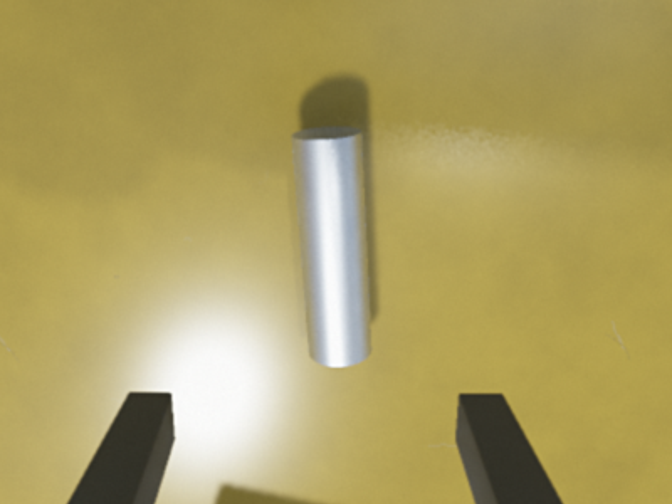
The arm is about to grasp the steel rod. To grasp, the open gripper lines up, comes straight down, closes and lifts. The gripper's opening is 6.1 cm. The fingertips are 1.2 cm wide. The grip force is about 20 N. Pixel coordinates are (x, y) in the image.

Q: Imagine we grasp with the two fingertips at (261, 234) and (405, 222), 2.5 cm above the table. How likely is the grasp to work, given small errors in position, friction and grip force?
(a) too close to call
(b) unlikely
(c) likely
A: b
